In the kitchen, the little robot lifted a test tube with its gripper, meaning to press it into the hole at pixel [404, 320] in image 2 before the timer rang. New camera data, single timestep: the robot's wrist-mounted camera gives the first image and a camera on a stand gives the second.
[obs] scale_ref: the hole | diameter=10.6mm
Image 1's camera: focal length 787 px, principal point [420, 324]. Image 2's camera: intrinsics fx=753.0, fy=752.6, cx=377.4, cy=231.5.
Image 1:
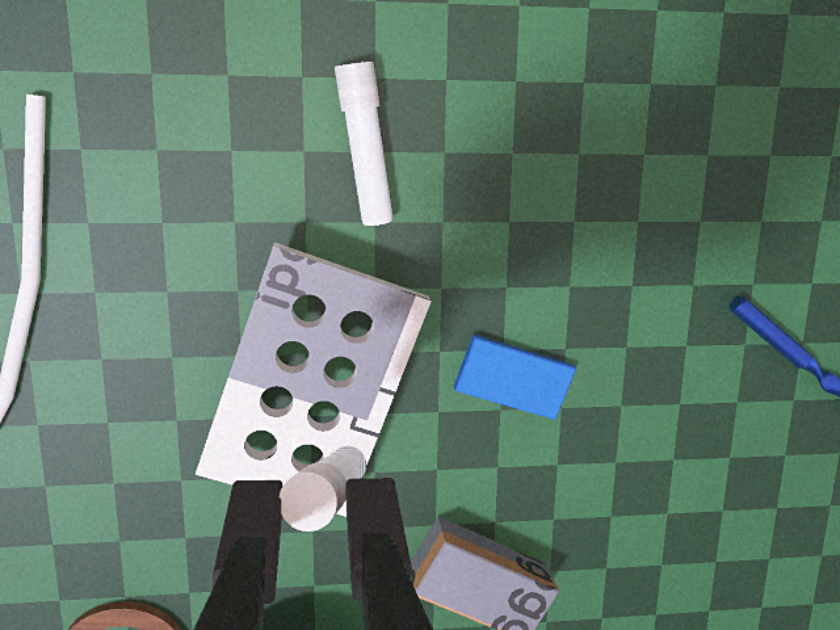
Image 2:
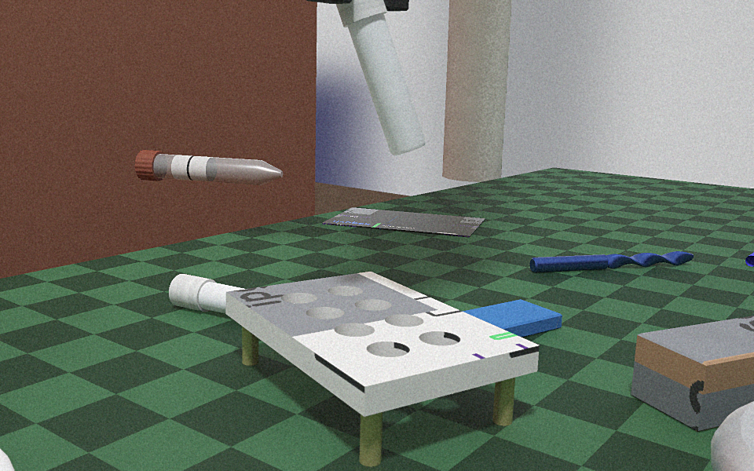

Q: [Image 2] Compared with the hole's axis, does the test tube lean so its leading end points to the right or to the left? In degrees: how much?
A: 21° right
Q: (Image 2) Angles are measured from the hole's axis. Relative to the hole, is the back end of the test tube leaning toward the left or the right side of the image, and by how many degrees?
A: Toward the left side, 21 degrees
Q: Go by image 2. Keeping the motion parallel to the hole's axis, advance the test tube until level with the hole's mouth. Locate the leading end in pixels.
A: [403, 311]
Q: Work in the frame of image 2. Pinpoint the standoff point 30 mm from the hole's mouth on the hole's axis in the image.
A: [408, 211]
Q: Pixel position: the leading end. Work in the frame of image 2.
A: [409, 150]
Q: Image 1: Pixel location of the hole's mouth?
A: [323, 416]
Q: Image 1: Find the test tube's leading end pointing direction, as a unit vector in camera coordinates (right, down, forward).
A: [0.08, 0.02, 1.00]
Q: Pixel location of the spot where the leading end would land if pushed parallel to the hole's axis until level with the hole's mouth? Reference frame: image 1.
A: [343, 401]
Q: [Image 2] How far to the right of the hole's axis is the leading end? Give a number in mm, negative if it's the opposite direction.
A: -0.4
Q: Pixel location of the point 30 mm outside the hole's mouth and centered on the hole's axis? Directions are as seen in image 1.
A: [324, 456]
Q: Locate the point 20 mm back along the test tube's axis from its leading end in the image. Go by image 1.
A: [334, 477]
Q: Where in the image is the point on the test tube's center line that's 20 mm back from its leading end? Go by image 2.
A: [385, 78]
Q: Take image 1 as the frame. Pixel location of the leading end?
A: [348, 464]
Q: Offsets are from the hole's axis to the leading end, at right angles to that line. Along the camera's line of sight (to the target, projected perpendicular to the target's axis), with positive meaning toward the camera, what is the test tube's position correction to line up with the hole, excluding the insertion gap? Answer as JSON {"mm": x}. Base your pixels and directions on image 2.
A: {"mm": 7.9}
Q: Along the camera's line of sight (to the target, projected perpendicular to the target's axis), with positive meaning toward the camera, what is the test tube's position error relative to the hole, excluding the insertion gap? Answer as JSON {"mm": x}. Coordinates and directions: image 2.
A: {"mm": -7.9}
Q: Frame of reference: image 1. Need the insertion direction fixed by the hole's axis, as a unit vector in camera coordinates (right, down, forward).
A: [-0.12, -0.27, 0.95]
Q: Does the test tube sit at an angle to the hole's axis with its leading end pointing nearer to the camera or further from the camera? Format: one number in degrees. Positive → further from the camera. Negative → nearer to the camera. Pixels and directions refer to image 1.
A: 18
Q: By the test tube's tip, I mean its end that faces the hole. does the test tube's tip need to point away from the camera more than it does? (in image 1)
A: no
